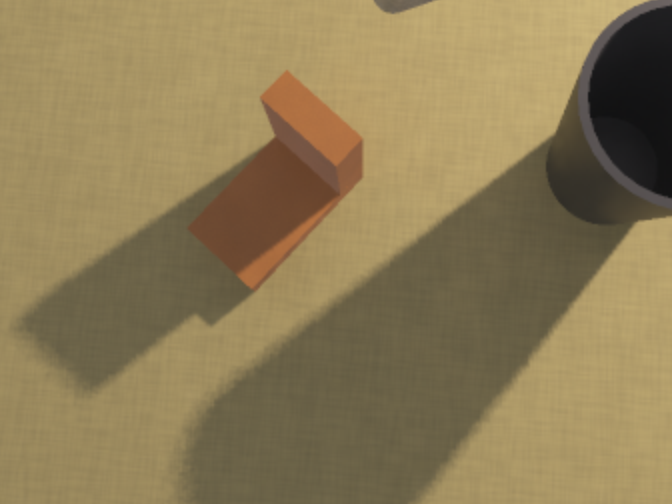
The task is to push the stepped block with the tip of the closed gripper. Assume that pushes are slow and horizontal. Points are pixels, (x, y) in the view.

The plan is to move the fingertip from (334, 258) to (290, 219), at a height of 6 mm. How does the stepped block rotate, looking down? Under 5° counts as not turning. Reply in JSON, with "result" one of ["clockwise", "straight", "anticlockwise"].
{"result": "clockwise"}
